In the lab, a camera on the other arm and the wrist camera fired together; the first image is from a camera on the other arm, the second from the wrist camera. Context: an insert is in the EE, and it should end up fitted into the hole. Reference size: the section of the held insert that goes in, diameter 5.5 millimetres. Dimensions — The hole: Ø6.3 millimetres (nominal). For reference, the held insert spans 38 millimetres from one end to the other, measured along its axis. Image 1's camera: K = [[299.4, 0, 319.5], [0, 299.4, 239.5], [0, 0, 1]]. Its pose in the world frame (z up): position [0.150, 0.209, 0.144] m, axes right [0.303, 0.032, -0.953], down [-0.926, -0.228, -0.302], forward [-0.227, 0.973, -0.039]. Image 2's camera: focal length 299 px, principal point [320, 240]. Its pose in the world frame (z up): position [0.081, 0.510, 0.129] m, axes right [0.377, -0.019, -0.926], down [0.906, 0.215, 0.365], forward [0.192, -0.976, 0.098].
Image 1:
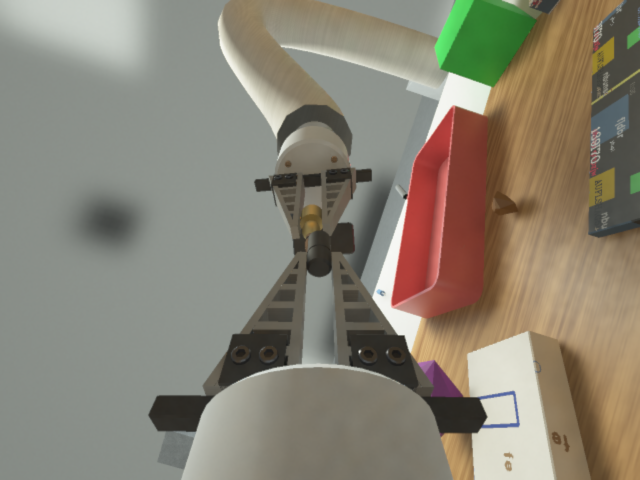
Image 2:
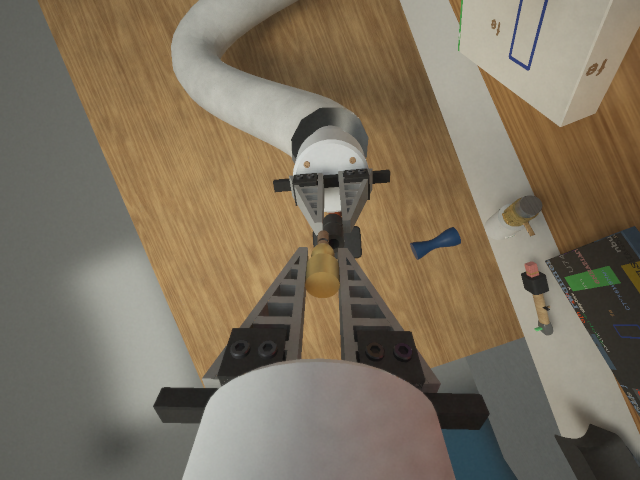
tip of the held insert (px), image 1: [310, 249]
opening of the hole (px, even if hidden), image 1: [319, 239]
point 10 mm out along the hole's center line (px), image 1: [319, 229]
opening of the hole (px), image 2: [333, 243]
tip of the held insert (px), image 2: [323, 234]
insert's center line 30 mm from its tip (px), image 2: [322, 272]
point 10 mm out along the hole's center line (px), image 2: [333, 255]
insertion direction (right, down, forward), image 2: [0.02, -0.54, 0.84]
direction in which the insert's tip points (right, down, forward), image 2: [0.02, -0.54, 0.84]
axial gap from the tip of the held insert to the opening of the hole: 0.2 mm
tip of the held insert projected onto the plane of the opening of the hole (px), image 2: [323, 234]
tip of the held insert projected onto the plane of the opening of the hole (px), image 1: [310, 249]
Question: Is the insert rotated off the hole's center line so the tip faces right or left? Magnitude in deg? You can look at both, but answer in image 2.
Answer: 0°
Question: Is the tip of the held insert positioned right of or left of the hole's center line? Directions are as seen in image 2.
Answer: left
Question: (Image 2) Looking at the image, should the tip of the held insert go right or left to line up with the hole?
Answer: right
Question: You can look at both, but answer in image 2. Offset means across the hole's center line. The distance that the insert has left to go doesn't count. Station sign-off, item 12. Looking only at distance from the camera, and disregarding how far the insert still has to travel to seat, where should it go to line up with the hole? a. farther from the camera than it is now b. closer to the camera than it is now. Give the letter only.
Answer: a
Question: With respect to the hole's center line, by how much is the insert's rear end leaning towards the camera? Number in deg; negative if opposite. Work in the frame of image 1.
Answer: 0
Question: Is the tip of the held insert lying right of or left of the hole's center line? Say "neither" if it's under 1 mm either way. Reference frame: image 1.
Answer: left
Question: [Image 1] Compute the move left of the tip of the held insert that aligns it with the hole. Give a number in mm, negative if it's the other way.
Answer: -4.5
